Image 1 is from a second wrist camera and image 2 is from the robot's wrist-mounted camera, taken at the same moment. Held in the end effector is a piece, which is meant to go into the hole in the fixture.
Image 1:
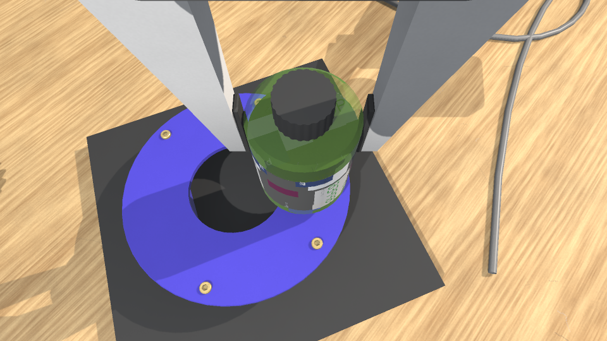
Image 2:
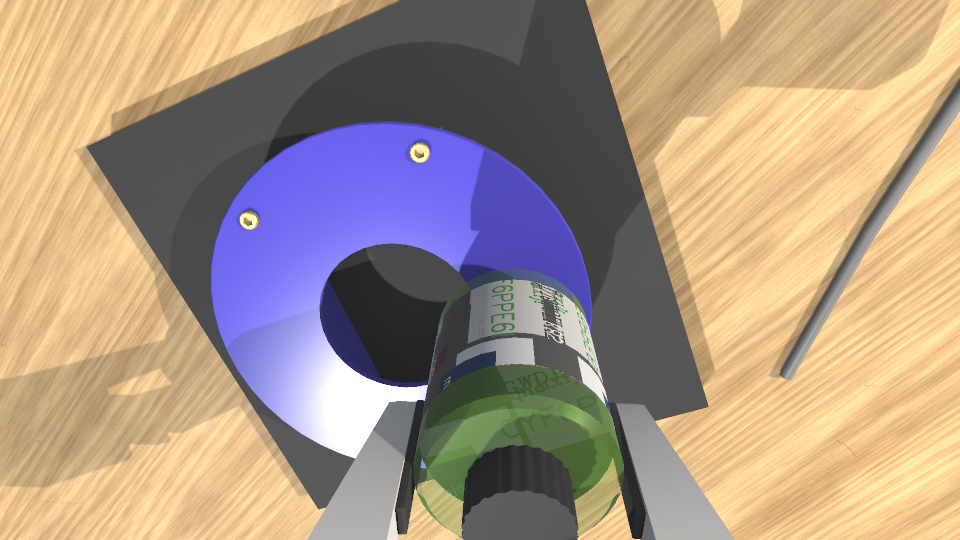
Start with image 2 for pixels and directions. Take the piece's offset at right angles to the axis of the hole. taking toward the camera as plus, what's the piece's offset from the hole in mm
+11 mm

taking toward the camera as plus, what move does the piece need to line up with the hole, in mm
-11 mm

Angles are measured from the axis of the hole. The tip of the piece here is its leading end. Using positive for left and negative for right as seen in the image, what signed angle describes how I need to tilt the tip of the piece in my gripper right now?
-3°

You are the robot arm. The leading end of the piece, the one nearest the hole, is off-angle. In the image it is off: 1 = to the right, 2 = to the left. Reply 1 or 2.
2

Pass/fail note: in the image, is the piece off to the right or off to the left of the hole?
Off to the right

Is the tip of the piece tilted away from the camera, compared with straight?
No
